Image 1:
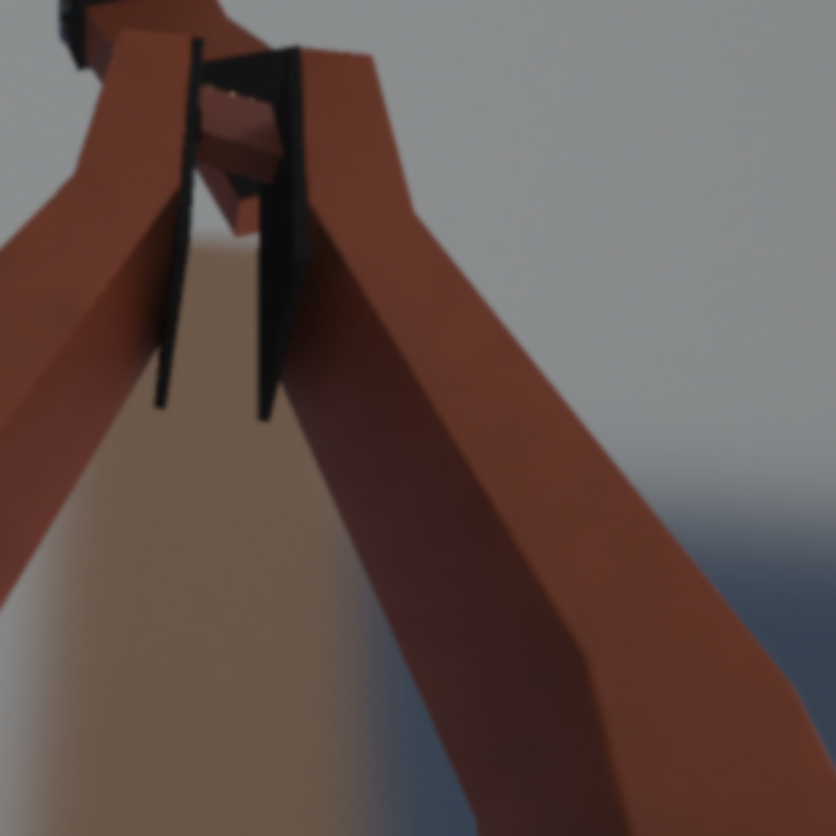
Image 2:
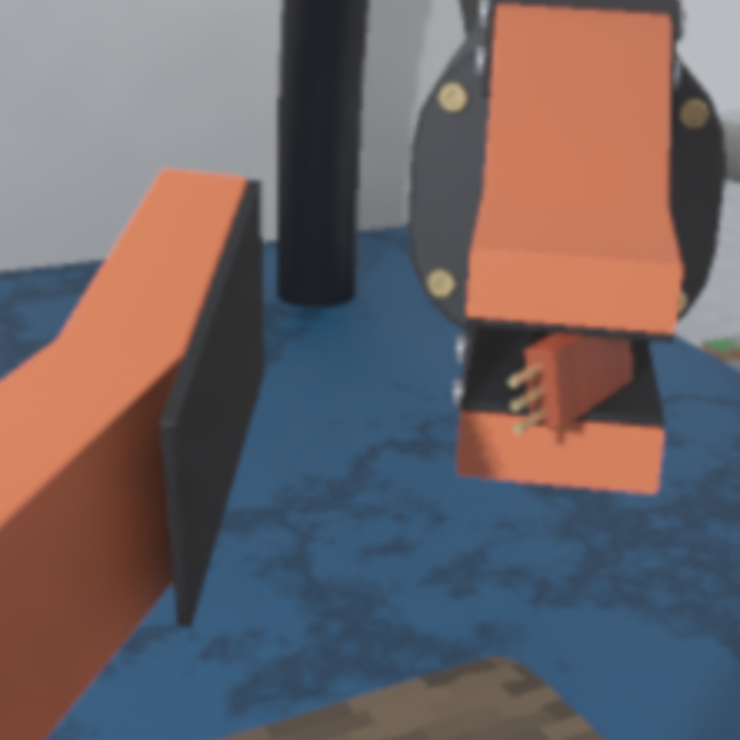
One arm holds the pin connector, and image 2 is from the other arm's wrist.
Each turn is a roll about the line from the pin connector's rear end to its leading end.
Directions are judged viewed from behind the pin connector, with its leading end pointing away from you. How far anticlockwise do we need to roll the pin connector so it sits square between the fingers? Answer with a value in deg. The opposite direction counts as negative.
10
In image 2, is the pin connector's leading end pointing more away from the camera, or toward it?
Toward
